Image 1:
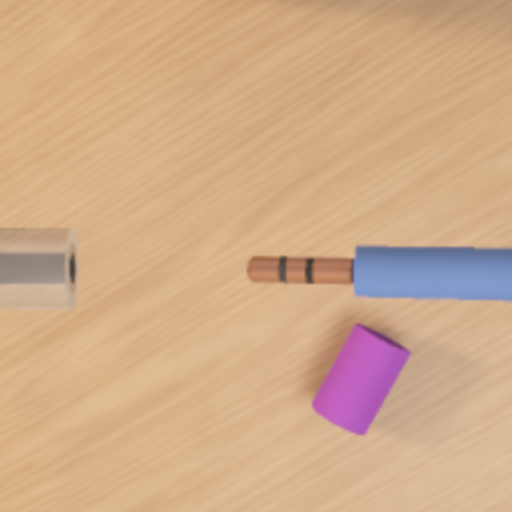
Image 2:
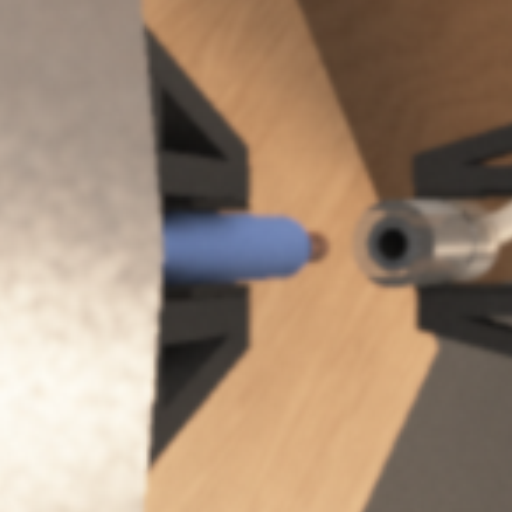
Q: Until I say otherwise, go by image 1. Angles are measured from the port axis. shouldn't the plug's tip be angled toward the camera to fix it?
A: yes
